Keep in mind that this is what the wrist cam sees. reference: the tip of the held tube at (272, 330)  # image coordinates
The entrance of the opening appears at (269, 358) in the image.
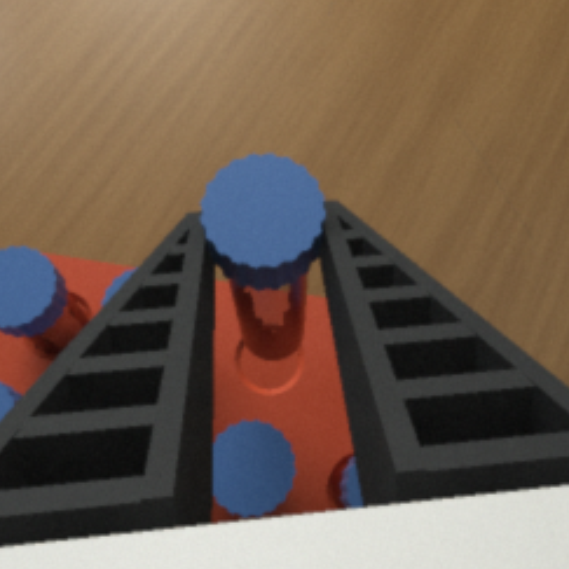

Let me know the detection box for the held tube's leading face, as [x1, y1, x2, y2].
[244, 302, 301, 358]
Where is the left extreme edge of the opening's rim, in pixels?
(240, 358)
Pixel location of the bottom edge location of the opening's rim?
(269, 388)
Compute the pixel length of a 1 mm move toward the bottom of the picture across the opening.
3.8
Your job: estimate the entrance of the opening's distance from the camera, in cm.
19.6 cm
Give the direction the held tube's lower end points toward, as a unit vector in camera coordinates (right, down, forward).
[-0.02, 0.44, 0.90]
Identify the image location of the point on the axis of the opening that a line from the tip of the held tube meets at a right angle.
(272, 337)
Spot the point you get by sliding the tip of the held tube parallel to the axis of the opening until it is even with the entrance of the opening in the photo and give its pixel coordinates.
(270, 351)
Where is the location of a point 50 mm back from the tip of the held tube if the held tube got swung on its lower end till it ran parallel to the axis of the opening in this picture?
(280, 267)
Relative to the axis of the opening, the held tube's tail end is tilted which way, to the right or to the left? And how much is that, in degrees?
left, 3°
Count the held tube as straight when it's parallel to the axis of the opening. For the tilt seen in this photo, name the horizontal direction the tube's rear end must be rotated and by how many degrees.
Right, 3°
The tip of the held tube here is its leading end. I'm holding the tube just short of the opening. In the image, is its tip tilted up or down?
Down
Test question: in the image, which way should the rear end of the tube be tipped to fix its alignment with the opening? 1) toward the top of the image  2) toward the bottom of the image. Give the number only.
2
